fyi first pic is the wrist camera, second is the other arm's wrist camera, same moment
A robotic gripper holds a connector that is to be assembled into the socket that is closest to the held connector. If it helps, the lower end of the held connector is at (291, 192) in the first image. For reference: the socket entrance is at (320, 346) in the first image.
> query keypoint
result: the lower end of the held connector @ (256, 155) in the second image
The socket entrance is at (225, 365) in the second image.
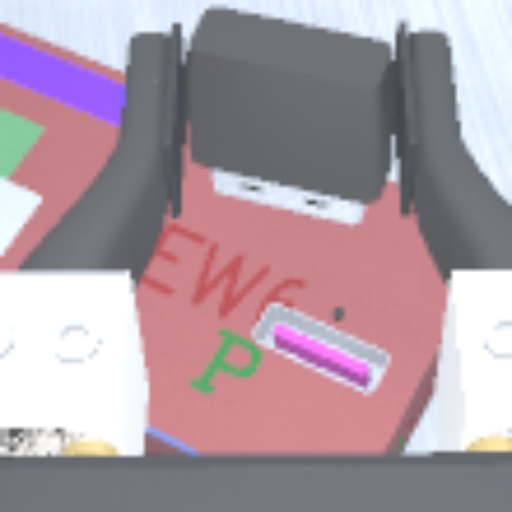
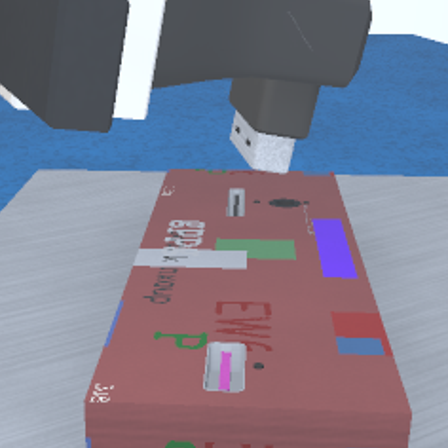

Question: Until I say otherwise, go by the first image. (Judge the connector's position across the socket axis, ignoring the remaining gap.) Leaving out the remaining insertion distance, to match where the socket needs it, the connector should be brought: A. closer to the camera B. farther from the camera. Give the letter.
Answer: A

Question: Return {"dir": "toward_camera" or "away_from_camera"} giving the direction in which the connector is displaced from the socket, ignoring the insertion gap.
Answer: {"dir": "away_from_camera"}

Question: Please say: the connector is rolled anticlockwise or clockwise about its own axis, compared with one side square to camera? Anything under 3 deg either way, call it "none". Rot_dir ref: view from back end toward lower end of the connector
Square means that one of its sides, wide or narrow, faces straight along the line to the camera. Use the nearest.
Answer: Clockwise

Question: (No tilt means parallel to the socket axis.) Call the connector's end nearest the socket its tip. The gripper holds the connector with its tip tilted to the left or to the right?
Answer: The tip is tilted to the left.

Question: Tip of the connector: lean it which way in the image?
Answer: Right

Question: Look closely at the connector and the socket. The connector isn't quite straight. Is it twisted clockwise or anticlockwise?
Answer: anticlockwise

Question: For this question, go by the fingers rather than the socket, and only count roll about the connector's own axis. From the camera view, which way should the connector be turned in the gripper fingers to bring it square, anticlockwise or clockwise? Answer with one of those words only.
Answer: anticlockwise

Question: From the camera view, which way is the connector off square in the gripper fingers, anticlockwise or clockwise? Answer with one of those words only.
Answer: clockwise

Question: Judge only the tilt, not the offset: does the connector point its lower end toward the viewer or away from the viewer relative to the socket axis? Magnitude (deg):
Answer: Toward, 8 deg

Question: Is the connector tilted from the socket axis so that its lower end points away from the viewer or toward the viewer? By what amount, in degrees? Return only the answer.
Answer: Toward, 8 deg

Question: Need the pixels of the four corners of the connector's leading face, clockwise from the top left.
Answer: (226, 158), (371, 192), (358, 227), (211, 192)

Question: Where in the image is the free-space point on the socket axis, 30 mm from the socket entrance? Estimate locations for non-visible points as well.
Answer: (303, 256)

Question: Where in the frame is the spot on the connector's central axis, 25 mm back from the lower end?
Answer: (290, 58)

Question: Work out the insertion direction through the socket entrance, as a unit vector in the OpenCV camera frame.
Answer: [0.09, 0.55, 0.83]

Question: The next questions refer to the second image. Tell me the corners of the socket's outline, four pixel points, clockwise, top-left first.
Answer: (209, 342), (244, 343), (242, 391), (204, 390)

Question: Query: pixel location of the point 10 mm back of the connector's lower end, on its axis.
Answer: (270, 96)

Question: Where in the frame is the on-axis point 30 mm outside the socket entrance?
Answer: (230, 208)

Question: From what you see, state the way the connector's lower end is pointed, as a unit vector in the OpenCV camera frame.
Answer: [-0.18, 0.87, 0.46]

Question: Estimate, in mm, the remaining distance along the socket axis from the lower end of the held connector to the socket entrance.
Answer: 38 mm

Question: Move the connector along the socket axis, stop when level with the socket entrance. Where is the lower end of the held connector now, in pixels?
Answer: (248, 358)

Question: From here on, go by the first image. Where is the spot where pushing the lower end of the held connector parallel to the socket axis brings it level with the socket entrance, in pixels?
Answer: (313, 316)

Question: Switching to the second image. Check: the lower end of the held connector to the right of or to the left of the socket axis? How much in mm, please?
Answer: Right, 4 mm

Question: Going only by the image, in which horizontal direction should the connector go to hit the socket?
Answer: Leftward

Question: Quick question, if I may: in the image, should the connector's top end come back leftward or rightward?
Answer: It should come back 10° leftward.

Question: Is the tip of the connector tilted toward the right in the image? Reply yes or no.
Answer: no
